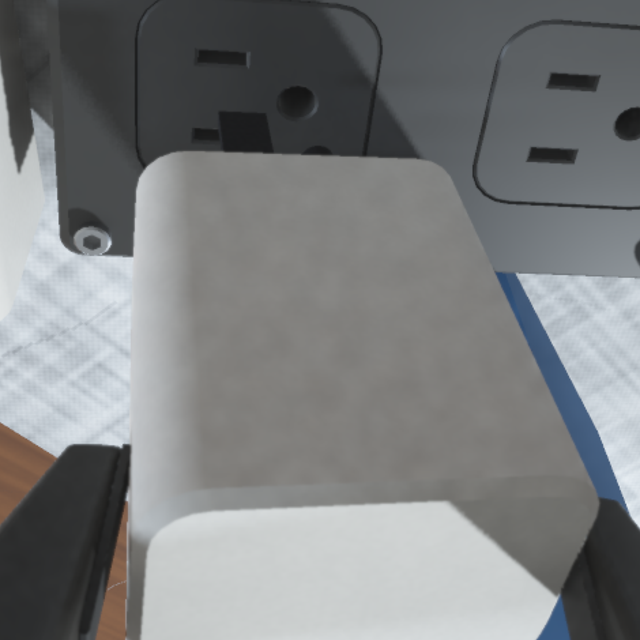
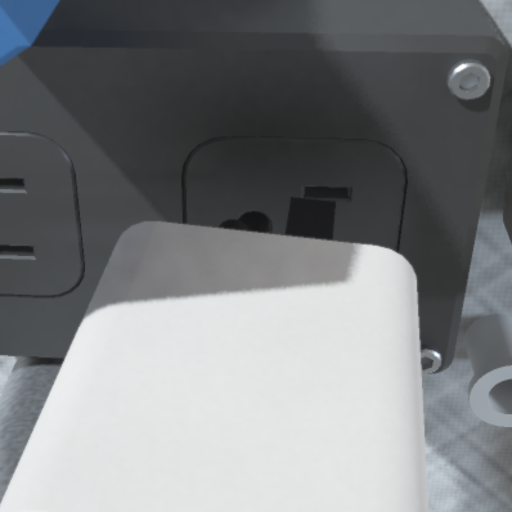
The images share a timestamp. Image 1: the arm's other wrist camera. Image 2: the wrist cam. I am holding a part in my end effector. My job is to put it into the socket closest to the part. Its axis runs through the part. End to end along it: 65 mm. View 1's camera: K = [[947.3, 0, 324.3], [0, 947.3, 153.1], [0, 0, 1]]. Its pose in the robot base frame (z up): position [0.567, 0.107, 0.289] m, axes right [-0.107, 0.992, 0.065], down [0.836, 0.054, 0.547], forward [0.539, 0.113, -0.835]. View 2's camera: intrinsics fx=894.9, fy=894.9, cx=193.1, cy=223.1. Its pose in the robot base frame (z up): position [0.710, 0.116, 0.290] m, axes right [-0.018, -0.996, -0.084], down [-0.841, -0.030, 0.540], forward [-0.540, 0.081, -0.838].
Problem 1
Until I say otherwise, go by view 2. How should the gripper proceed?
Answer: Tilt the part's rear end 5 deg to the right, pivoting on its tip. Turn it 2 deg anticlockwise, as seen from its rear end. Move the part 3 mm to the right and 4 mm away from the viewer. Then slide it straight in.
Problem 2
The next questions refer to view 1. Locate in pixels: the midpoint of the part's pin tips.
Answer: [274, 156]
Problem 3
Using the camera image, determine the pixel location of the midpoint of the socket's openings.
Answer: [256, 100]
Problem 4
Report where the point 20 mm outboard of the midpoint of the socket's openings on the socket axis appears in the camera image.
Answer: [257, 181]
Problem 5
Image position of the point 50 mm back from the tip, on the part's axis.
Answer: [333, 450]
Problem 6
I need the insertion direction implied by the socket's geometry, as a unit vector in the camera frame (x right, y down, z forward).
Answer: [-0.07, -0.55, 0.83]
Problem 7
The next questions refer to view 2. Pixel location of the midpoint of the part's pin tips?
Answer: [274, 235]
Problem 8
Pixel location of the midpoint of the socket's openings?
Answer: [291, 227]
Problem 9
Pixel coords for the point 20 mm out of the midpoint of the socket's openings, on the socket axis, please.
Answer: [292, 307]
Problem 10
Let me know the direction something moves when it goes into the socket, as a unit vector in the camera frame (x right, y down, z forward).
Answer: [0.08, -0.54, 0.84]
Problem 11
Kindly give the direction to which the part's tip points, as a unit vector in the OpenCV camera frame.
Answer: [0.17, -0.53, 0.83]
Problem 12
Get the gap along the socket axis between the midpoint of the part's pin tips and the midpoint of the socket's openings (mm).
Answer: 8 mm
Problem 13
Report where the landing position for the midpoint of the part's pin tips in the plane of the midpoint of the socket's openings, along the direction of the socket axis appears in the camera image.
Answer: [274, 206]
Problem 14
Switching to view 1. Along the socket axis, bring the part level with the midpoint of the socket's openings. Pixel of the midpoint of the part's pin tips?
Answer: [273, 125]
